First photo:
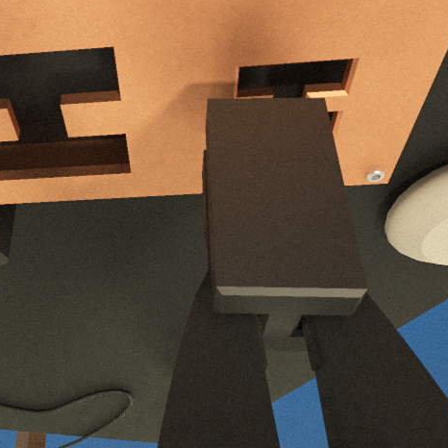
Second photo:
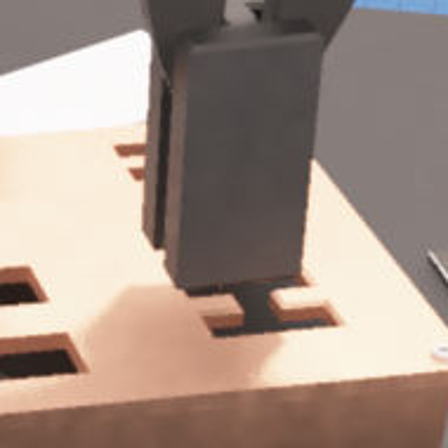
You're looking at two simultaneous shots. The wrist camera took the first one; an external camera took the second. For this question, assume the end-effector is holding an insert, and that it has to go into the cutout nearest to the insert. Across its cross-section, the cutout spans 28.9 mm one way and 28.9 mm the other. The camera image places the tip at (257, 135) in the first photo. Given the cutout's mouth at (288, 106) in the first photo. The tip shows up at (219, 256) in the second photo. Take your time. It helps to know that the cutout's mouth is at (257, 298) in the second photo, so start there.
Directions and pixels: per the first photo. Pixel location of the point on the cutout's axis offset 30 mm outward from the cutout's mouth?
(308, 192)
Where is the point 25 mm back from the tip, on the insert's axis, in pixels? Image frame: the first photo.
(266, 210)
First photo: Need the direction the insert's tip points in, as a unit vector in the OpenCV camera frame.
[0.05, -0.81, 0.59]
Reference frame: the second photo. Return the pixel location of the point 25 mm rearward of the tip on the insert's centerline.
(227, 150)
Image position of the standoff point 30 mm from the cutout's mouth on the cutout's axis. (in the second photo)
(275, 174)
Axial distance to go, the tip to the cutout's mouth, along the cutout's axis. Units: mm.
10.9 mm
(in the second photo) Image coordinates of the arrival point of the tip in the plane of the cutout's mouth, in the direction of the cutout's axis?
(214, 300)
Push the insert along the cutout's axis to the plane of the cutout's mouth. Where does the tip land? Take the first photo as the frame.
(252, 106)
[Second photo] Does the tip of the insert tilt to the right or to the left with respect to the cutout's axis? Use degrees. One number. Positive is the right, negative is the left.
3
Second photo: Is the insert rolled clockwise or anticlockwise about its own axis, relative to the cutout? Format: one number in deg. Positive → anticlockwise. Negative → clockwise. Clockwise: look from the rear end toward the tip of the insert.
-2
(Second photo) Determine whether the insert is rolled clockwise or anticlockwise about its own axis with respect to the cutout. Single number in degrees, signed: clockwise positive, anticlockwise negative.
2
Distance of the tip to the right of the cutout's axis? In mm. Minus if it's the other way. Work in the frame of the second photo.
-9.5
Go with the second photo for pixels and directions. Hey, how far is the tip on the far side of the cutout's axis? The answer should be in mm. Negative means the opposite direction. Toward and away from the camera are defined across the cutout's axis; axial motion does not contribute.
-2.9
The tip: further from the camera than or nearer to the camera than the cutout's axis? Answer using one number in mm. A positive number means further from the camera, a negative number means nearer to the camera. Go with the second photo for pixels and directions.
-2.9
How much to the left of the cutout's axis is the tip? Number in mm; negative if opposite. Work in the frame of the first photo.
9.4
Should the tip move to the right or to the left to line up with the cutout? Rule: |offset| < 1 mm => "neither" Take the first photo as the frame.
right
